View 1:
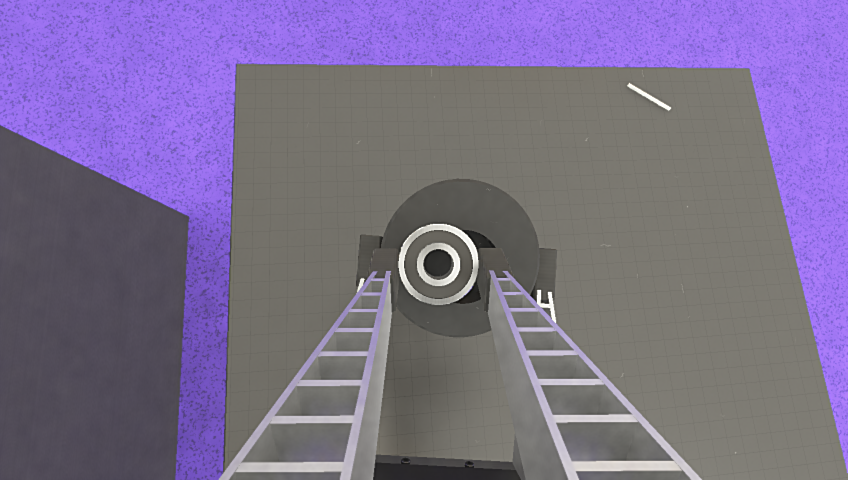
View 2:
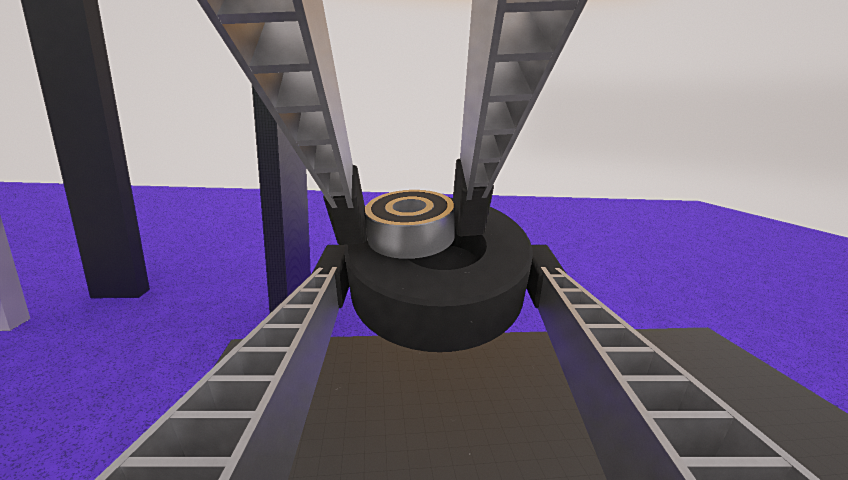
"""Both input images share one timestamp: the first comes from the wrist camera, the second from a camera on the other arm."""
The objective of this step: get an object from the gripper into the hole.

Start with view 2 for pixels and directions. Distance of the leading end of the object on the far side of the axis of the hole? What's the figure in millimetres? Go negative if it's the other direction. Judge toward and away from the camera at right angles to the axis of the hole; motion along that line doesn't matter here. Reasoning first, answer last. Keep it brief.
View 2: leading end at [411, 236], hole at [442, 242]
View 1: leading end at [437, 262], hole at [463, 267]
Let g be the gap along the axis, d the offset away from view 2's camera, and s the offset to the right in view 2
s ≈ -12.2 mm
In view 2 it looks 2.1 mm out along the axis: 0.82 g + 0.57 d + 0.03 s = 2.1
In view 1 it looks -8.6 mm out along the axis: 0.22 g - 0.72 d + 0.65 s = -8.6
Solving: g = 1.9 mm, d = 1.5 mm
Final answer: 1.5

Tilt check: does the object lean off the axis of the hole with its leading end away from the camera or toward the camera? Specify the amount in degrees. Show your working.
If it were straight, the object would be seen about 56° from end-on
It's seen about 62° from end-on
Its back end leans 62 - 56 = 6° away from the camera, so its leading end points toward the camera
Final answer: toward, 6°

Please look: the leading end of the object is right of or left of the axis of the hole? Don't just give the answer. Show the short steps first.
Leading end at [411, 236], hole at [442, 242]
Gap along the axis ≈ 1.9 mm
Pushed straight in, it lands at [411, 240]
Its miss has a component of 31.3 px left
Scale that way ≈ 2.56 px/mm
Offset = 31.3 / 2.56 = 12.2 mm
Final answer: left

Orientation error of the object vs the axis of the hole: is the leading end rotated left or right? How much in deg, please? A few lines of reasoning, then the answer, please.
Leading end at [411, 236]
10 mm back along its center line: [409, 212]
If it were straight, that would be at [410, 213]
The difference has a component of 1.0 px left
At about 2.67 px/mm, that's 1.0 / 2.67 = 0.4 mm
Its back end leans asin(0.4 / 10) = 2° that way, so its leading end points right
Final answer: right, 2°

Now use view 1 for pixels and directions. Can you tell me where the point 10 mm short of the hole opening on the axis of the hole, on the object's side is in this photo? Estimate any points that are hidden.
[466, 271]

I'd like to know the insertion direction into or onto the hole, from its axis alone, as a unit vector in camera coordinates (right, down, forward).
[-0.03, -0.10, 0.99]

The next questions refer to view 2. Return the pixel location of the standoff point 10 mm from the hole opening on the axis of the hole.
[443, 220]

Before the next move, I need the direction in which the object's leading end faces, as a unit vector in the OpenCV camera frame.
[0.04, 0.88, 0.48]

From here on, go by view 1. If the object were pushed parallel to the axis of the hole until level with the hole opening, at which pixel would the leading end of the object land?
[437, 261]

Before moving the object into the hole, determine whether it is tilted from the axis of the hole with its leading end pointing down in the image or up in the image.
down

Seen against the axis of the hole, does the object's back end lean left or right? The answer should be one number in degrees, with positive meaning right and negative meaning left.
-2

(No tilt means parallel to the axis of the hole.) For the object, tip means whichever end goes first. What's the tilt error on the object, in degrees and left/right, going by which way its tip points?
2° right

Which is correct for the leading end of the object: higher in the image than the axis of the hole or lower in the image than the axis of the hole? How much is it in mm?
higher, 2.6 mm

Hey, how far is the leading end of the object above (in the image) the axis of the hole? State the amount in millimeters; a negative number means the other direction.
2.6
